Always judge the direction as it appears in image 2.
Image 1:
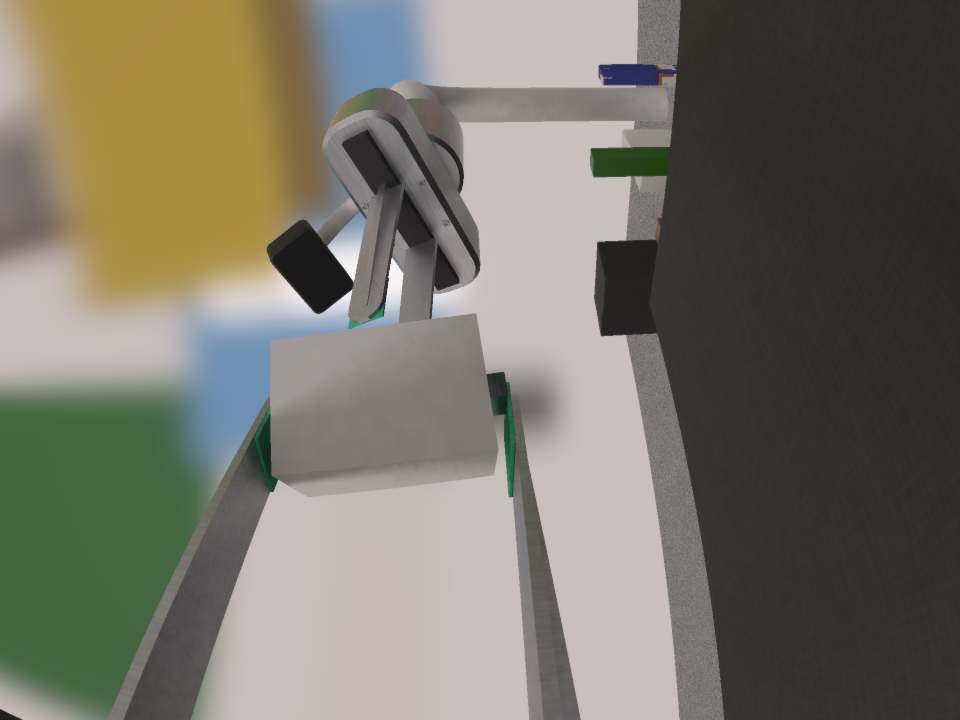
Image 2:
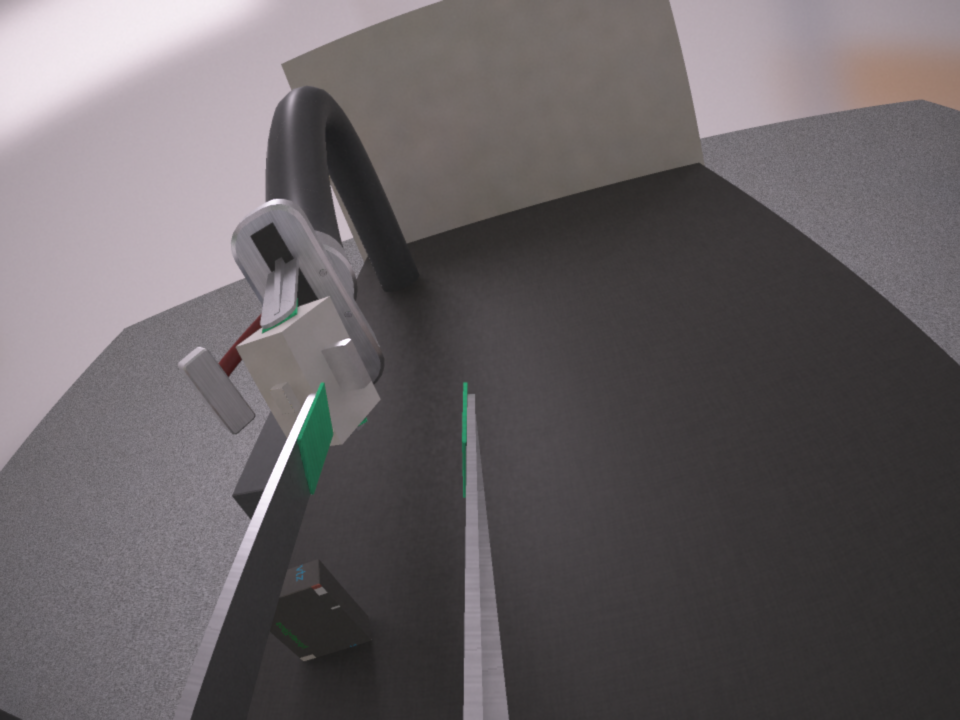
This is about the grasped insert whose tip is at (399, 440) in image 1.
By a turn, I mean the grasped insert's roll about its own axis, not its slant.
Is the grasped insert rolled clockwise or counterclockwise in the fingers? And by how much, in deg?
Clockwise, 8°
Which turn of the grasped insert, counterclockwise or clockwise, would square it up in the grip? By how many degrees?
Counterclockwise, 8°
